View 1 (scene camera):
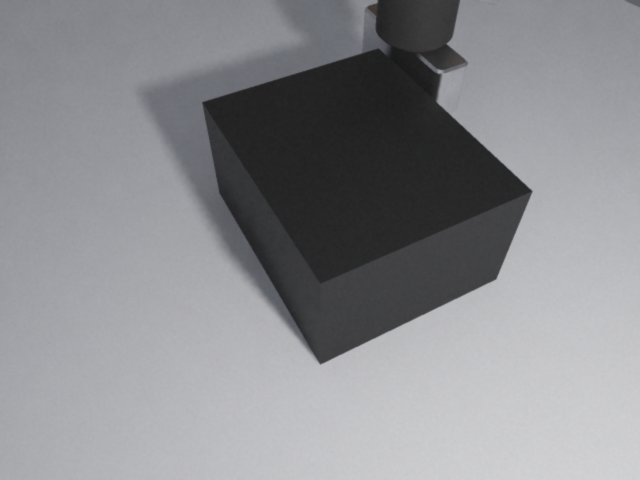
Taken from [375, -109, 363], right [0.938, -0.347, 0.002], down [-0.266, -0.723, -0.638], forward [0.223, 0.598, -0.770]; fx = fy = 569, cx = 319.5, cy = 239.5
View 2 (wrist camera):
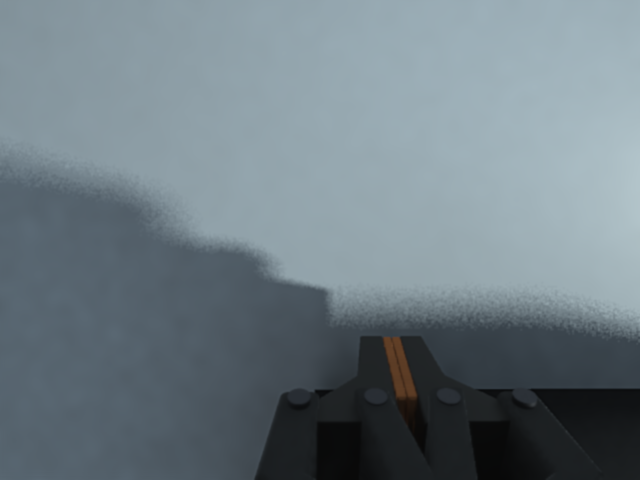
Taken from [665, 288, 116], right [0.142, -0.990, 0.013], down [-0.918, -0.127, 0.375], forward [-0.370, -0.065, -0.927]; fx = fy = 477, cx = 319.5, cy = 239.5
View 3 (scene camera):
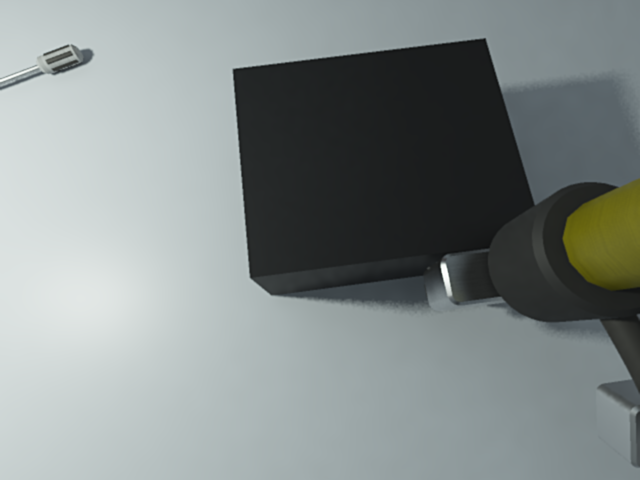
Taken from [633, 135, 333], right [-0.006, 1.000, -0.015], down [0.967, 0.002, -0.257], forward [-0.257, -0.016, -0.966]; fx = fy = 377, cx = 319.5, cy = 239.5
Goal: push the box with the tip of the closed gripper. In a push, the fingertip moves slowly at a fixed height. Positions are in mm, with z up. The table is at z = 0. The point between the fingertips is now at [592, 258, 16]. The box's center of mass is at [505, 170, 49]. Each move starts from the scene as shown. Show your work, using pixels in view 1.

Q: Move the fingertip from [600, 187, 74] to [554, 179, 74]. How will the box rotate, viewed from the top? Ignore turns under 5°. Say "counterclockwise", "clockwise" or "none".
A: Center of mass: [351, 192]
Path: [455, 127] to [408, 146]
The line of the push goes through the center of mass.
That leaves almost no lever to turn it.
Answer: none

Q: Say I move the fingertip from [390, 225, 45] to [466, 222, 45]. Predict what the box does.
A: Center of mass: [351, 192]
Path: [189, 185] to [283, 164]
Looking along the push, its line passes 50 mm left of the center of mass.
Pushing on the left turns it clockwise.
Answer: It slides, and turns clockwise by about 10° (seen from above).

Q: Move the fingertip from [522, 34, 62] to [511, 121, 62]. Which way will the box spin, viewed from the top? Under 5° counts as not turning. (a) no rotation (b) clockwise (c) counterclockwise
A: Center of mass: [351, 192]
Path: [462, 318] to [386, 224]
Looking along the push, its line passes 1 mm left of the center of mass.
That leaves almost no lever to turn it.
Answer: a
